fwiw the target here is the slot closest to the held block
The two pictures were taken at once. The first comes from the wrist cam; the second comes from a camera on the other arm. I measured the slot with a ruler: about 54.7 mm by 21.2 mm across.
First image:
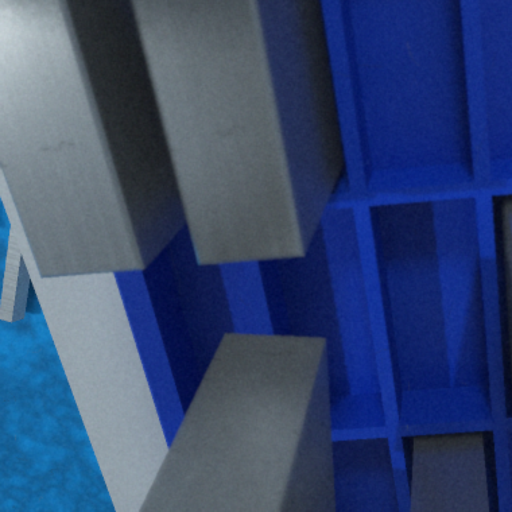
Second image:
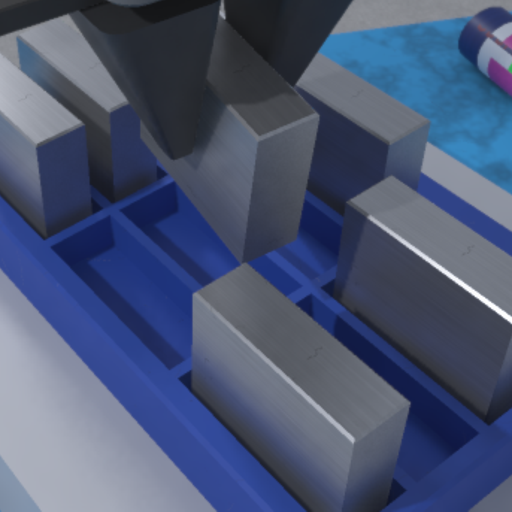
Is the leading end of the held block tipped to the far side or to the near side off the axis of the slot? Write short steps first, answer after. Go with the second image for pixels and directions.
Leading end at (214, 187)
30 mm back along its center line: (221, 104)
If it were straight, that would be at (216, 95)
The difference has a component of 8.0 px to the near side
At about 2.54 px/mm, that's 8.0 / 2.54 = 3.1 mm
Its back end leans asin(3.1 / 30) = 6° that way, so its leading end points to the far side
Answer: far side
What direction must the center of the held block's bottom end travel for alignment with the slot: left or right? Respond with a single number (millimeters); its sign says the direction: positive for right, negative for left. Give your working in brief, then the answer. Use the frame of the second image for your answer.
Leading end at (214, 187), slot at (206, 246)
Gap along the axis ≈ 27.2 mm
Pushed straight in, it lands at (212, 260)
Its miss has a component of 6.1 px right
Scale that way ≈ 3.6 px/mm
Offset = 6.1 / 3.6 = 1.7 mm
Answer: -1.7
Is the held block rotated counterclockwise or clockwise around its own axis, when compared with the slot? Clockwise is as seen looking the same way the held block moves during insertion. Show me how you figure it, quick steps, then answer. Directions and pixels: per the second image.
Across its leading end, its midline runs from (190, 198) to (238, 177)
Matched to the slot, that would run from (192, 200) to (235, 175)
So it's rolled about 7° clockwise
Answer: clockwise
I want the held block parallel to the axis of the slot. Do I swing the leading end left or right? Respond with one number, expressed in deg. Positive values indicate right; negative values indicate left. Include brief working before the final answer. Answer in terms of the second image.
Leading end at (214, 187)
30 mm back along its center line: (221, 104)
If it were straight, that would be at (216, 95)
The difference has a component of 5.5 px right
At about 4.2 px/mm, that's 5.5 / 4.2 = 1.3 mm
Its back end leans asin(1.3 / 30) = 2° that way, so its leading end points left
Answer: 2
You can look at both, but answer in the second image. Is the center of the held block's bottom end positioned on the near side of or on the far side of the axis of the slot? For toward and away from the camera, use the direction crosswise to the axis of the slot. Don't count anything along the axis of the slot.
near side
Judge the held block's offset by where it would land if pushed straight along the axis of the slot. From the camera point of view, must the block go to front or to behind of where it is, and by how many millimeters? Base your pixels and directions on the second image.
To behind, 5.4 mm
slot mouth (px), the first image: (321, 328)
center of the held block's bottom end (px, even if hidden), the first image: (287, 441)
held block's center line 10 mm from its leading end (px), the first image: (273, 491)
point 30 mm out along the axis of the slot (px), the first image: (291, 428)
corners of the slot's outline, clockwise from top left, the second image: (118, 210), (175, 180), (302, 286), (243, 323)
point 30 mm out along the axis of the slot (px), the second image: (208, 165)
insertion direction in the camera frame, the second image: [0.06, 0.76, 0.65]
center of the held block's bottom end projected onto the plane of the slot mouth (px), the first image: (315, 349)
